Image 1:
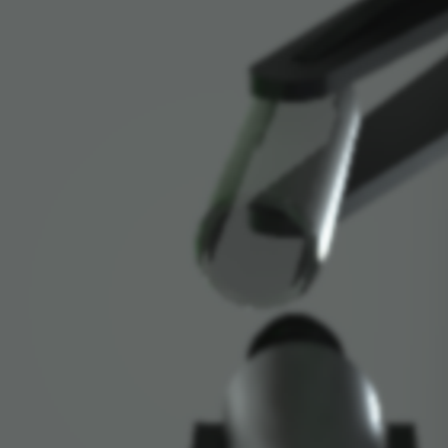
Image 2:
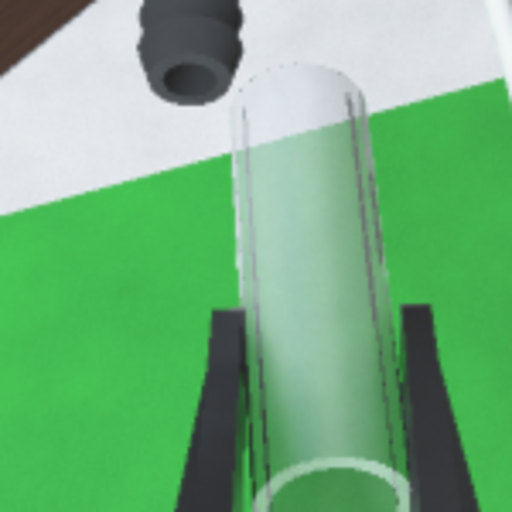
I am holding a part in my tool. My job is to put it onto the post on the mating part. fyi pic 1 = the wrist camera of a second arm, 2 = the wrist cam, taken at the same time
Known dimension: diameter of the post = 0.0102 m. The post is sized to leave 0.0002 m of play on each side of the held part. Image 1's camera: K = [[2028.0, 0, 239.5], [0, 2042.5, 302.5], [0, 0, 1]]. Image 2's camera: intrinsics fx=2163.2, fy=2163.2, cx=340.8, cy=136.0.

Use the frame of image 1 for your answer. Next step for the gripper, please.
Swing the part's rear end 8° to the left and 3° further from the camera, pivoting on its leading end. Shift the part 3.3 mm to the right and 10.3 mm further from the camera. Then push it straight on.
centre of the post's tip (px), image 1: (294, 347)
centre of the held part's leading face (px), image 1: (258, 251)
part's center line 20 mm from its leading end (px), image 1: (280, 182)
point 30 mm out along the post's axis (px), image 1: (288, 249)
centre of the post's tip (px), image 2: (189, 80)
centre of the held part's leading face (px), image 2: (298, 111)
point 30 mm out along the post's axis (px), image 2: (183, 351)
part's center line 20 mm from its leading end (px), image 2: (312, 267)
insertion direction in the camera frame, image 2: [-0.03, -0.79, 0.61]
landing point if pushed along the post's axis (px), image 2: (298, 103)
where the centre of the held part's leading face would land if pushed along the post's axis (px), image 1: (258, 255)
